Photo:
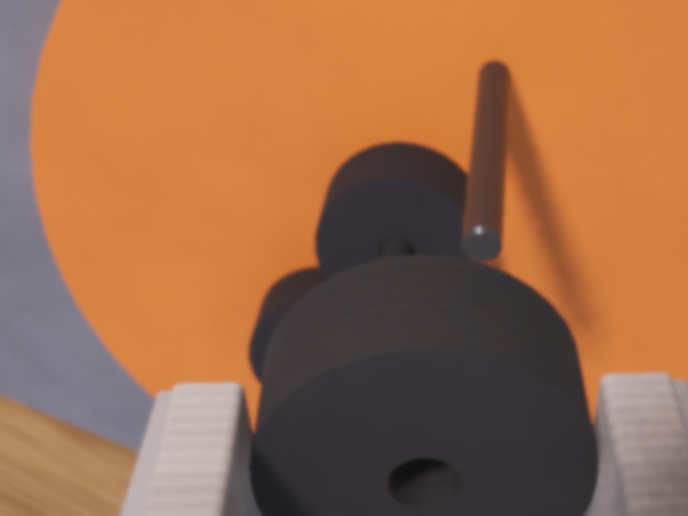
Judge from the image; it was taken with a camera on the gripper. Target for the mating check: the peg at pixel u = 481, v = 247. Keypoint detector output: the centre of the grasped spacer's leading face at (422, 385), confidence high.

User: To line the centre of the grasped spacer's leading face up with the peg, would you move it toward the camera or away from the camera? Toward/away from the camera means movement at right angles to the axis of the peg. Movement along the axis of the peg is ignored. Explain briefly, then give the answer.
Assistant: Leading end at (422, 385), peg at (481, 247)
Gap along the axis ≈ 57.8 mm
Pushed straight on, it lands at (451, 155)
Its miss has a component of 88.1 px toward the camera
Scale that way ≈ 4.98 px/mm
Offset = 88.1 / 4.98 = 17.7 mm
Answer: away

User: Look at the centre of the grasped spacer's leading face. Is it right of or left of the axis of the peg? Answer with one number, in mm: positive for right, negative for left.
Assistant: -6.9

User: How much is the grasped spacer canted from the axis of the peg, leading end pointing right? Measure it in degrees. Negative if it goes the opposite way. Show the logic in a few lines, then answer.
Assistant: Leading end at (422, 385)
10 mm back along its center line: (423, 440)
If it were straight, that would be at (415, 440)
The difference has a component of 8.1 px right
At about 8.13 px/mm, that's 8.1 / 8.13 = 1.0 mm
Its rear end leans asin(1.0 / 10) = 6° that way, so its leading end points left
Answer: -6
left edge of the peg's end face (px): (465, 245)
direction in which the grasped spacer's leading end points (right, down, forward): [-0.02, -0.73, 0.69]
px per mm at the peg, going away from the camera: 4.6
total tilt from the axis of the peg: 6°
